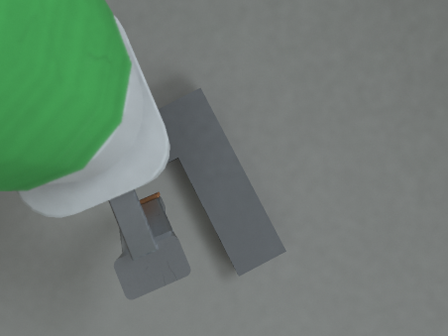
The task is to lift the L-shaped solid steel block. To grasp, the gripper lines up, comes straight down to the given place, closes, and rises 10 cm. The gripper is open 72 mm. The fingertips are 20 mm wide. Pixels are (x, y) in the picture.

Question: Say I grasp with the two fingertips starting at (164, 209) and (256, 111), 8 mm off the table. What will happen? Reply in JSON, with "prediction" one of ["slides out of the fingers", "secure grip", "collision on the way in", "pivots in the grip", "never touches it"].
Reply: {"prediction": "secure grip"}
